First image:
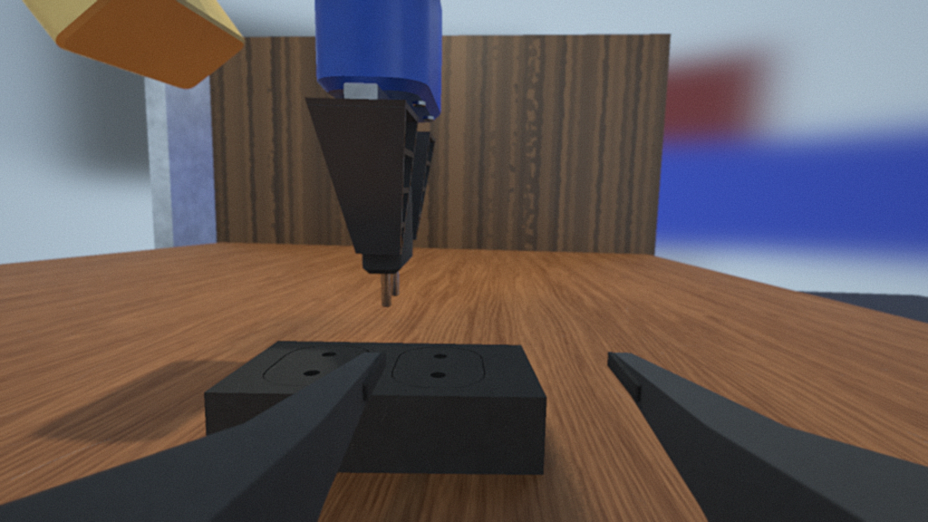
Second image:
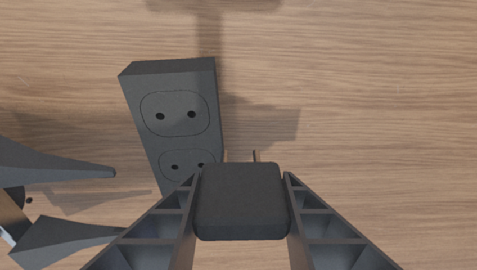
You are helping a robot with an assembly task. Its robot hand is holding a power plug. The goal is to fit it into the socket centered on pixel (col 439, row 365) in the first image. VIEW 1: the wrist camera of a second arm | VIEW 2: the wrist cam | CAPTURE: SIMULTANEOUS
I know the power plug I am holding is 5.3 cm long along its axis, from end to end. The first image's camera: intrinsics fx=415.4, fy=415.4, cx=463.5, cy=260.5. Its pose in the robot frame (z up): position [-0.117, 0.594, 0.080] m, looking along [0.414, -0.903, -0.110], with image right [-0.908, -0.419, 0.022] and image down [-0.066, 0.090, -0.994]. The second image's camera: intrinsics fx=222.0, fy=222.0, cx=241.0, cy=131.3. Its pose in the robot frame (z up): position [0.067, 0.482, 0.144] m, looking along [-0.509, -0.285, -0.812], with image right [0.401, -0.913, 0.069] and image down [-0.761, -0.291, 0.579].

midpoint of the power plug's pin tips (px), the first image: [390, 300]
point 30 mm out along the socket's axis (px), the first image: [440, 283]
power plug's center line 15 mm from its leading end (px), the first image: [390, 267]
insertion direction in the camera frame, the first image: [-0.02, 0.99, 0.11]
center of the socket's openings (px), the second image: [188, 166]
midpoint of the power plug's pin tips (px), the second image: [240, 151]
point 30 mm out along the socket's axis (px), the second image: [181, 200]
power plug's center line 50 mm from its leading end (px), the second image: [242, 227]
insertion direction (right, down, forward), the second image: [-0.07, -0.58, 0.81]
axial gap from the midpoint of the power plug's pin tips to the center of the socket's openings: 15.6 mm
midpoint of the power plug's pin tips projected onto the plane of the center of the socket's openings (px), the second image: [238, 136]
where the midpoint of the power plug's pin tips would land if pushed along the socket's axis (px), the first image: [390, 334]
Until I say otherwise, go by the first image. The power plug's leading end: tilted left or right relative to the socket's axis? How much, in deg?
right, 1°
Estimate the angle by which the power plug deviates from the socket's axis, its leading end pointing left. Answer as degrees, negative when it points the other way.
-1
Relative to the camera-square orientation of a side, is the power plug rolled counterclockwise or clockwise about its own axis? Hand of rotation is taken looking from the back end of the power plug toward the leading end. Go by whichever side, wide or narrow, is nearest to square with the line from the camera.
clockwise
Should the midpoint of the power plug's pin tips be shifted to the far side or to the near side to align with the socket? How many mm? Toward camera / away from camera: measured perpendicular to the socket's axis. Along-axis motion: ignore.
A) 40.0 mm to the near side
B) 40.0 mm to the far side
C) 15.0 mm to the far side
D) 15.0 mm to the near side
A
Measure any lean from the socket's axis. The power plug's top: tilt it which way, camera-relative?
Away from the camera.
